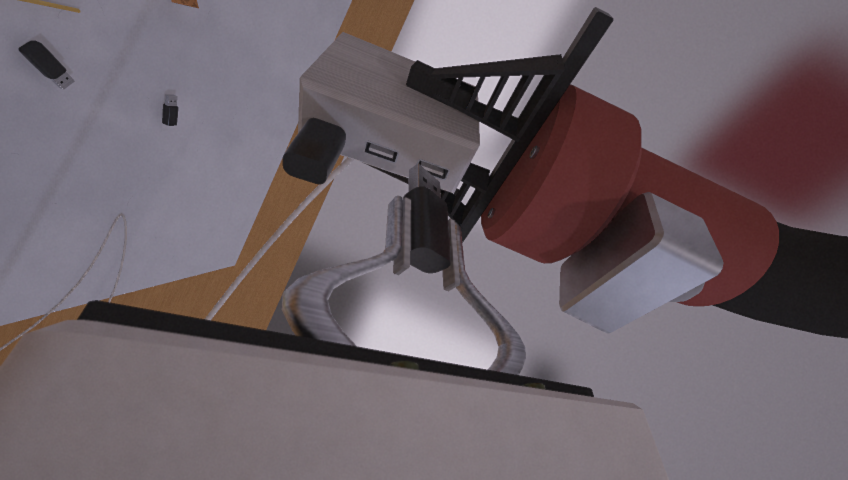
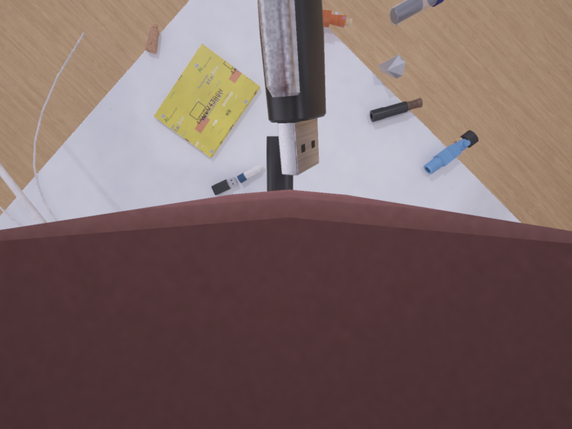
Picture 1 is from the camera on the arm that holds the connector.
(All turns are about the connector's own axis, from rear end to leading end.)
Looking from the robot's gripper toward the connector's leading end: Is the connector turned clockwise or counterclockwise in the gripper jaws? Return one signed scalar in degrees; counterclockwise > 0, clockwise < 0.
-13
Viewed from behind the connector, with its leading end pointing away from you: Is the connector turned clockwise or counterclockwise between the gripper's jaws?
Clockwise
